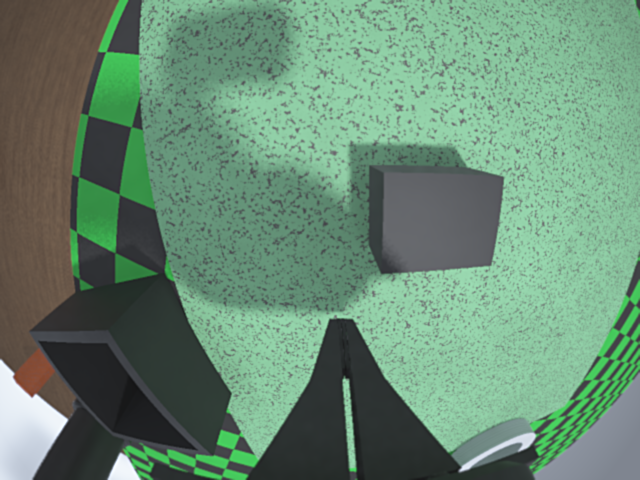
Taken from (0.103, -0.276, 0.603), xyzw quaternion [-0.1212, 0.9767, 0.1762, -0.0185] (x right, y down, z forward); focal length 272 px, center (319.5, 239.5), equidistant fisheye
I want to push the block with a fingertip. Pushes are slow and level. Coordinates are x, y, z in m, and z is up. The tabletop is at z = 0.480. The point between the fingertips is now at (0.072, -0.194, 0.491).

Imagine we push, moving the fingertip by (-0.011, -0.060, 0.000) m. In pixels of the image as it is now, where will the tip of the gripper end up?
(402, 218)

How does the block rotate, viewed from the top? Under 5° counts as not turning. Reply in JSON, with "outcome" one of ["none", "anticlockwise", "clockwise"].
{"outcome": "clockwise"}

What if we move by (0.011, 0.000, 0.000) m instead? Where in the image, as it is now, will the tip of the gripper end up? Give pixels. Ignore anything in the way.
(320, 319)

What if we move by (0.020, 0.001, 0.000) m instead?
(302, 316)

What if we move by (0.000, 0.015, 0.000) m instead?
(332, 344)

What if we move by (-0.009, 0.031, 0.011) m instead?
(340, 379)
